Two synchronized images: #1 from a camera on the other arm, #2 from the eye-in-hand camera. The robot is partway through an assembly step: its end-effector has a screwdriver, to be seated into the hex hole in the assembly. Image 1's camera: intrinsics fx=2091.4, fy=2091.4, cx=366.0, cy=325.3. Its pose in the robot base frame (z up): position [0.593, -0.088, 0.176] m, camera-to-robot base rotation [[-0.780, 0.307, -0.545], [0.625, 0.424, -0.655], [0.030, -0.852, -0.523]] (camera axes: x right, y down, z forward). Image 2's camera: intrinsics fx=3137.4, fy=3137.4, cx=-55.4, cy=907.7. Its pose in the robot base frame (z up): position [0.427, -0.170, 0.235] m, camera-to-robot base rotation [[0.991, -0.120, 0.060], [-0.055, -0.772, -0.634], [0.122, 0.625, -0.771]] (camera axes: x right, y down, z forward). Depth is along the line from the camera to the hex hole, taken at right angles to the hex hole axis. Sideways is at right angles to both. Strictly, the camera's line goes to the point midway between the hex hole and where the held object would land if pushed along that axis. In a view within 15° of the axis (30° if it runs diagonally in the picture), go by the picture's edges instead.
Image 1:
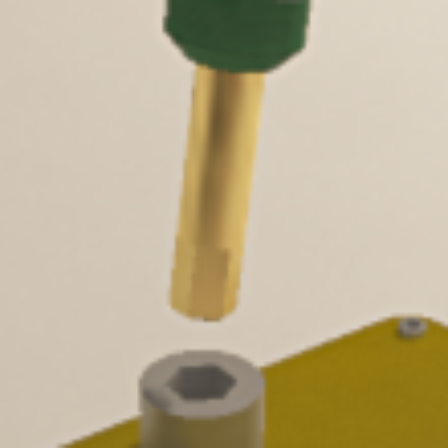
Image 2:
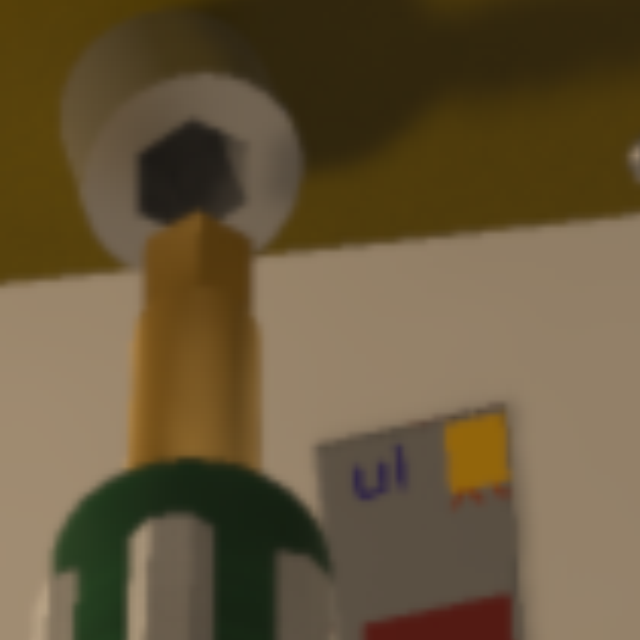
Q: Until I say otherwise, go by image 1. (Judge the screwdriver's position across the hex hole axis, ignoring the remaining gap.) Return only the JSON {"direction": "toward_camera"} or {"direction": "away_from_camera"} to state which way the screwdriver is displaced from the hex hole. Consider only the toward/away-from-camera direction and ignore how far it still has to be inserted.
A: {"direction": "away_from_camera"}
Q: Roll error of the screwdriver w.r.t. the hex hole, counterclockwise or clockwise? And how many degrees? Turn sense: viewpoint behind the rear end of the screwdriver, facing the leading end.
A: clockwise, 1°
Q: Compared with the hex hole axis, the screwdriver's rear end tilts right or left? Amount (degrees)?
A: right, 7°
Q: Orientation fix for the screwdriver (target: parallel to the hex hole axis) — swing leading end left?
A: no
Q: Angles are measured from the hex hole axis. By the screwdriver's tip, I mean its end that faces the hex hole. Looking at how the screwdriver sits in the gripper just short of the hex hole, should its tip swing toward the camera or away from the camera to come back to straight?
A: Its tip should swing 10° away from the camera.
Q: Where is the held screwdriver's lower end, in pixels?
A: [202, 311]
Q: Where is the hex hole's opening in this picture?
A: [201, 382]
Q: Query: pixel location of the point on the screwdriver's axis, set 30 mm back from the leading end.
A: [228, 83]
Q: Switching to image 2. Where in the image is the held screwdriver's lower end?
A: [198, 261]
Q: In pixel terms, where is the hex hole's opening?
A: [192, 178]
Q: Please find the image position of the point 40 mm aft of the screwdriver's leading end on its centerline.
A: [189, 613]
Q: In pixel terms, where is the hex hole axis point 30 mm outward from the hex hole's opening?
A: [276, 383]
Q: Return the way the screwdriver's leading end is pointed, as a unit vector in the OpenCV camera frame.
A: [0.07, -0.69, 0.72]
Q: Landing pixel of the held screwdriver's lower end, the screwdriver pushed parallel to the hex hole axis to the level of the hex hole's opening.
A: [174, 200]
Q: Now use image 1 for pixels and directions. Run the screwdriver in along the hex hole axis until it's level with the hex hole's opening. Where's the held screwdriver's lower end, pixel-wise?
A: [202, 374]
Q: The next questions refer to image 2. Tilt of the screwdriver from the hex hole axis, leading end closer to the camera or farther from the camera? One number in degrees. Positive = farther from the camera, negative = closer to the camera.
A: 0
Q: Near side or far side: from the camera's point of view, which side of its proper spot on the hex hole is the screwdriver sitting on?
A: Far side
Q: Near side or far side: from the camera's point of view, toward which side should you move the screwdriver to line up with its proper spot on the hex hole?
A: Near side
